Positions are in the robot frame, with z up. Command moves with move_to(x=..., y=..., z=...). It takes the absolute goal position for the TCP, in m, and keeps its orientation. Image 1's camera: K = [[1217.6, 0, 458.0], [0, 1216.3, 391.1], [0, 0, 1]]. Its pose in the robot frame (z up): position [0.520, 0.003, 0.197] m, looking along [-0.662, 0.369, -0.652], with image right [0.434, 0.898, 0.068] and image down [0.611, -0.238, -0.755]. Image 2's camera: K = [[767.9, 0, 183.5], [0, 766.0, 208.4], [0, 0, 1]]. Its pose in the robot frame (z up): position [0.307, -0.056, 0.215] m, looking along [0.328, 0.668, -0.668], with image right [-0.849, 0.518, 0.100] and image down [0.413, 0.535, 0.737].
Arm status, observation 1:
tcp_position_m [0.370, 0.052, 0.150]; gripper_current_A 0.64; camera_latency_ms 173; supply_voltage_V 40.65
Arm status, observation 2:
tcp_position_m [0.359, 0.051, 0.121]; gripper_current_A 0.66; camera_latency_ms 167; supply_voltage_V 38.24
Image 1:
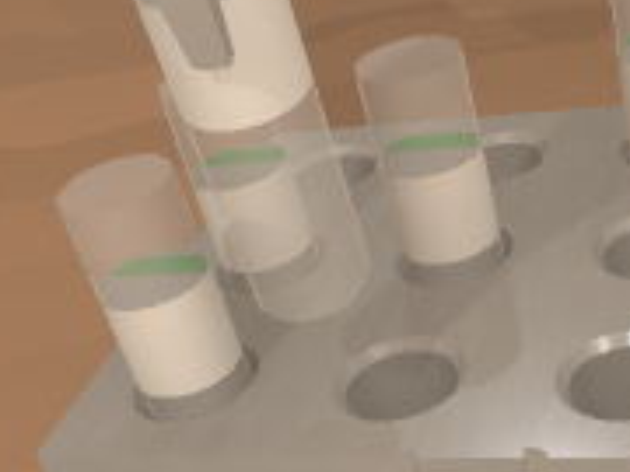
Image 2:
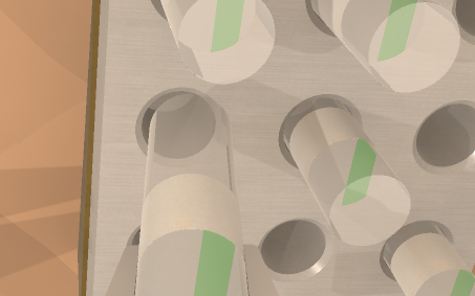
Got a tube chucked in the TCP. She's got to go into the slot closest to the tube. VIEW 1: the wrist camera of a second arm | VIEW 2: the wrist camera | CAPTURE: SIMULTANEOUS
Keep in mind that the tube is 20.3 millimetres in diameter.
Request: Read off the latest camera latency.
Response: 167 ms

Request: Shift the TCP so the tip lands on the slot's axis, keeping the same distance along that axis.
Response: move_to(x=0.364, y=0.059, z=0.124)

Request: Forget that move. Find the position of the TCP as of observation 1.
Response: [0.370, 0.052, 0.150]
